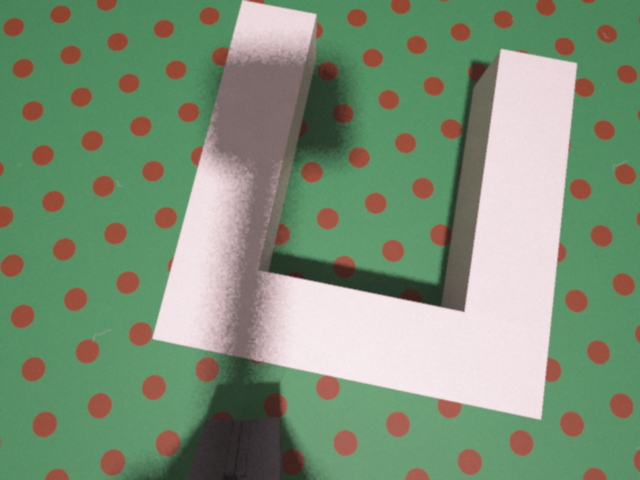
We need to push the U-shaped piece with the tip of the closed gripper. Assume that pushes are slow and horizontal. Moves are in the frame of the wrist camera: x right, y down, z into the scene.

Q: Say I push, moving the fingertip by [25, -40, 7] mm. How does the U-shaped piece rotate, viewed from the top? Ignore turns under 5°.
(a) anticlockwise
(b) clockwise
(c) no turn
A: c
